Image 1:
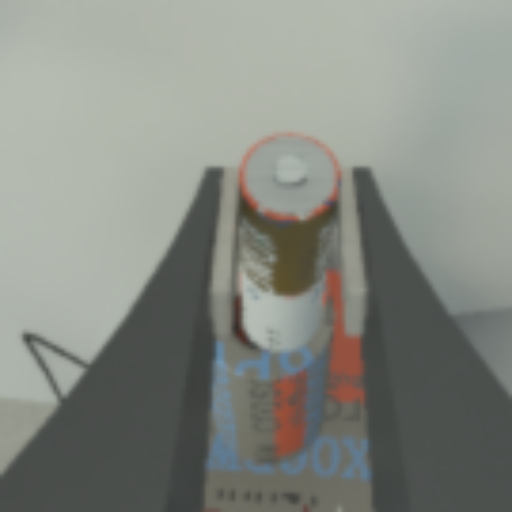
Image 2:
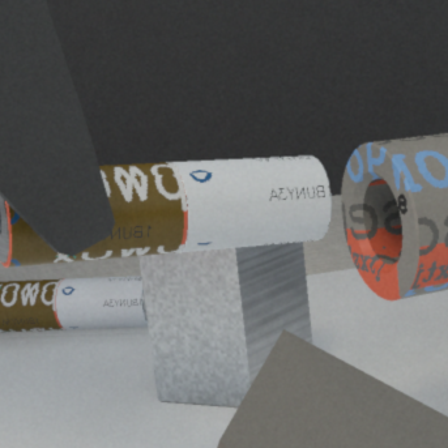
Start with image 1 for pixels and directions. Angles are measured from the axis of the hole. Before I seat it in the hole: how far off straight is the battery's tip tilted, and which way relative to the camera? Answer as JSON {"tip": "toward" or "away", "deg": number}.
{"tip": "away", "deg": 4}
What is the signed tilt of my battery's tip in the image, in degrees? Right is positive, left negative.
-2°
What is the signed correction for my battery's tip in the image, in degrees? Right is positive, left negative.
2°
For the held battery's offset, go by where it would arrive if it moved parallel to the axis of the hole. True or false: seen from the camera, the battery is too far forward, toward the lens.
True
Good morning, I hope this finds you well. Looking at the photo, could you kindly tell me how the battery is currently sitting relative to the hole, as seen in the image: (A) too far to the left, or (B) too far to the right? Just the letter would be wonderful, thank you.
B
